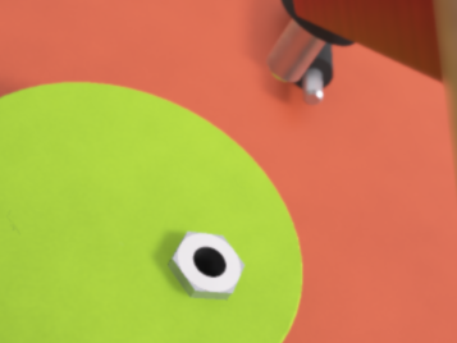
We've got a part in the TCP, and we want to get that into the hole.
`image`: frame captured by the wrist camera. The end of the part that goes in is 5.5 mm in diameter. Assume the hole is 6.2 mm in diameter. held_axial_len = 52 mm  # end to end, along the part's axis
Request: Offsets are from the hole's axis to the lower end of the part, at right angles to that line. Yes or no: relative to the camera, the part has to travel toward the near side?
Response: Yes
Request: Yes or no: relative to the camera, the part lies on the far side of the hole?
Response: Yes
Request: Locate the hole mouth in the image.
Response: (209, 261)
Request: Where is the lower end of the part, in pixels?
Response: (280, 71)
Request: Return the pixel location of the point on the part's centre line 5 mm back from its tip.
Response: (298, 46)
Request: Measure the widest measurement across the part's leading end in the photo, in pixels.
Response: 27
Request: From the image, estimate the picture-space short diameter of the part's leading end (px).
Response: 15
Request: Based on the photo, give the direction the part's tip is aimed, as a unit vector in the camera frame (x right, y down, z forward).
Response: [-0.52, 0.63, 0.57]
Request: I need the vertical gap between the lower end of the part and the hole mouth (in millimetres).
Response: 37.5
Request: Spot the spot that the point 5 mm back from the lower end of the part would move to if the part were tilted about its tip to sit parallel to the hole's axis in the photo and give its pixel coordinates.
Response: (298, 46)
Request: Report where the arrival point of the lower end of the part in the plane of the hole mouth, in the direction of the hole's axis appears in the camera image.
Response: (177, 221)
